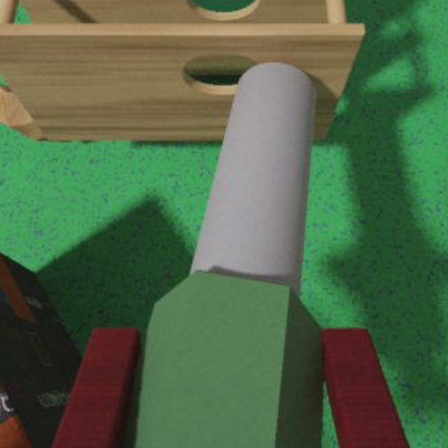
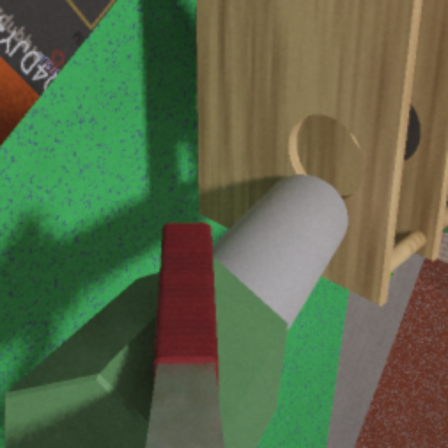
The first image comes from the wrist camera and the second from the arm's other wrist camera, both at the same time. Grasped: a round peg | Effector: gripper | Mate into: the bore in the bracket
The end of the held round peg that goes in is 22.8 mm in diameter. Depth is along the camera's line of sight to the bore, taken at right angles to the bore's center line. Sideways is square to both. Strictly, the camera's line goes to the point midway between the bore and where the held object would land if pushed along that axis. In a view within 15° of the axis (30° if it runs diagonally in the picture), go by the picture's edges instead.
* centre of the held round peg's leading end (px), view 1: [276, 94]
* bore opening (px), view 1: [222, 75]
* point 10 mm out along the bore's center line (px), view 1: [222, 105]
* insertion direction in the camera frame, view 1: [0.00, -0.89, 0.46]
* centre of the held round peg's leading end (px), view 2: [305, 215]
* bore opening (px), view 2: [325, 157]
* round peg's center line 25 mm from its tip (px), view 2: [277, 251]
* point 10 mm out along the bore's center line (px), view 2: [301, 170]
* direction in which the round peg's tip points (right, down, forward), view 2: [0.41, -0.22, 0.89]
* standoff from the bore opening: 5.8 mm
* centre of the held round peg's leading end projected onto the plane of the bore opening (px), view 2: [318, 207]
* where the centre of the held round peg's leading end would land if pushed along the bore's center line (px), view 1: [275, 77]
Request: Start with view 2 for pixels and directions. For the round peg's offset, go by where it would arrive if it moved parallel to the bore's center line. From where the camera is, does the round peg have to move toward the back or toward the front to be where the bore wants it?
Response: front
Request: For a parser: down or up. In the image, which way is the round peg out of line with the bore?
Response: down
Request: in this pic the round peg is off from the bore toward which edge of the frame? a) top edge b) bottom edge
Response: b
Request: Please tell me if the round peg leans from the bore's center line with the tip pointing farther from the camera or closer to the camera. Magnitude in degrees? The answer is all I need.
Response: 21.8° farther
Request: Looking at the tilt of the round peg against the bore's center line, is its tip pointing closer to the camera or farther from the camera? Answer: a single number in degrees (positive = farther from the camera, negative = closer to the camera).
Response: 21.8
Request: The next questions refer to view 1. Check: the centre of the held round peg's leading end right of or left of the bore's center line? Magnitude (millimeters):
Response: 15.4 mm right
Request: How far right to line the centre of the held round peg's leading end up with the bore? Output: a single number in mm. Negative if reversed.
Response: -15.4
